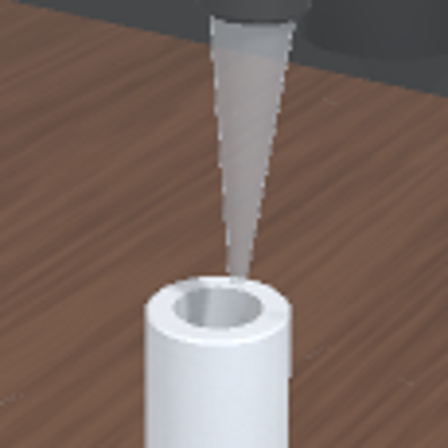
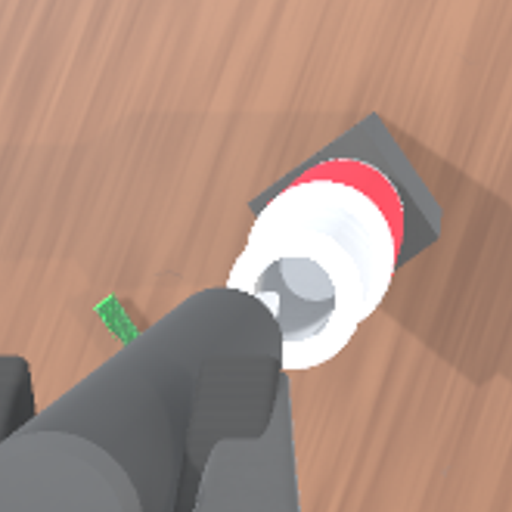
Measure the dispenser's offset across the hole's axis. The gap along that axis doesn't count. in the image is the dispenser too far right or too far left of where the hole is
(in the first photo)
too far right

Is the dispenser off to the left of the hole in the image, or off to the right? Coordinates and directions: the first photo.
It's off to the right.

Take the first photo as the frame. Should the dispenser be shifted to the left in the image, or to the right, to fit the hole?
It should be shifted to the left.

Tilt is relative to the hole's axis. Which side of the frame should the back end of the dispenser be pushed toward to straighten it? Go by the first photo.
Left

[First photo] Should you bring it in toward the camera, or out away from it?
Out away from it
